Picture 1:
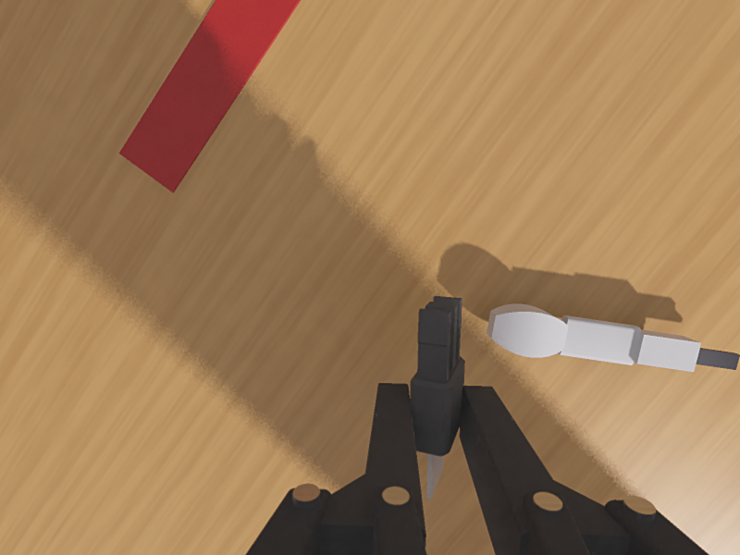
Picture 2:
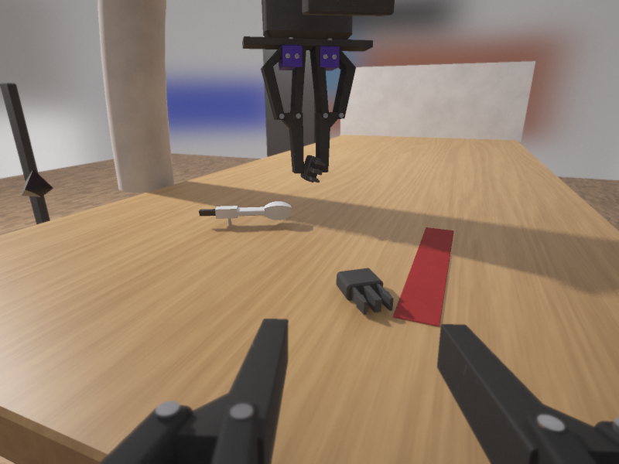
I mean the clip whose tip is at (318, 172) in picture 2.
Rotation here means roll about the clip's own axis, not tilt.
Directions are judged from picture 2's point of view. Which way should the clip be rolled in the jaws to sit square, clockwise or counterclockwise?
counterclockwise
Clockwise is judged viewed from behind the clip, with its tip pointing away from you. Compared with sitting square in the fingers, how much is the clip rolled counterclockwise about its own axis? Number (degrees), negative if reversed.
+20
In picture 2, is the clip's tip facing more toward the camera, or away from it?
toward
